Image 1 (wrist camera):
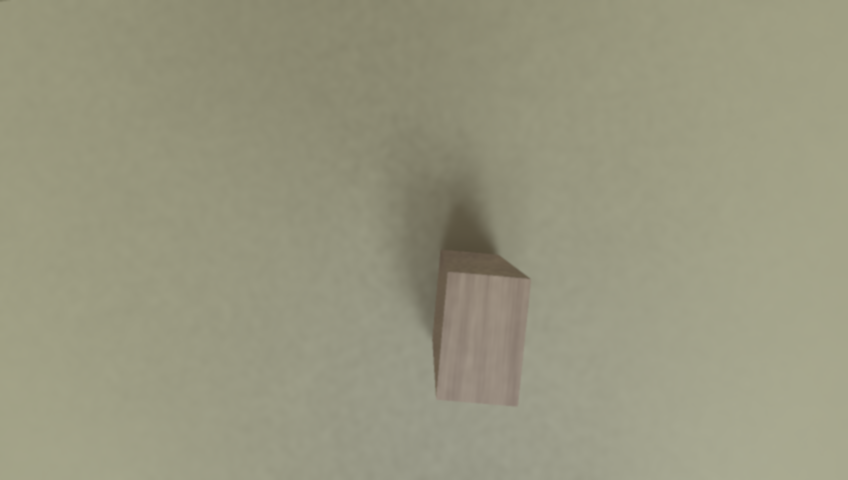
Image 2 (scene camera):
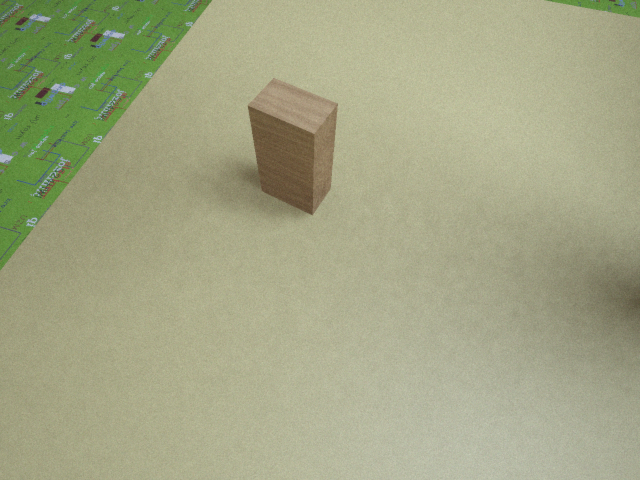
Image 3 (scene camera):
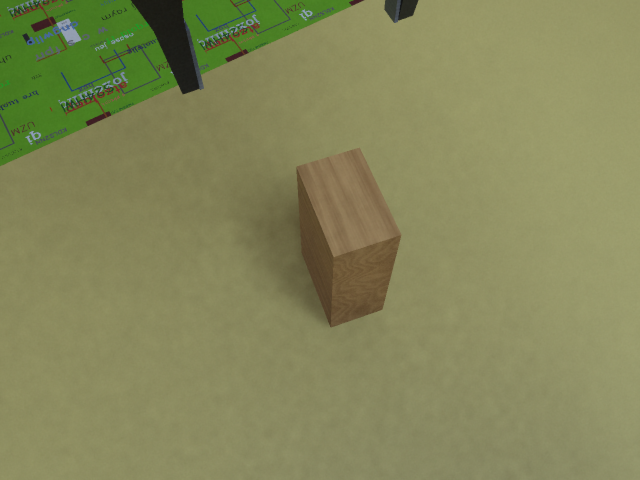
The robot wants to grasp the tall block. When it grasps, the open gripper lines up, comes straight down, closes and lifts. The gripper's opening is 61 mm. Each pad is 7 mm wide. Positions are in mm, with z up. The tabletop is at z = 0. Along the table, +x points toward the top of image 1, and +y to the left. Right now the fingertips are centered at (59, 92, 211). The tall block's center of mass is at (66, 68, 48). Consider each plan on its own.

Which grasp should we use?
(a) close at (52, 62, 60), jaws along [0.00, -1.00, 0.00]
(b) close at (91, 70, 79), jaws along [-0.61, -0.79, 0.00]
(a)
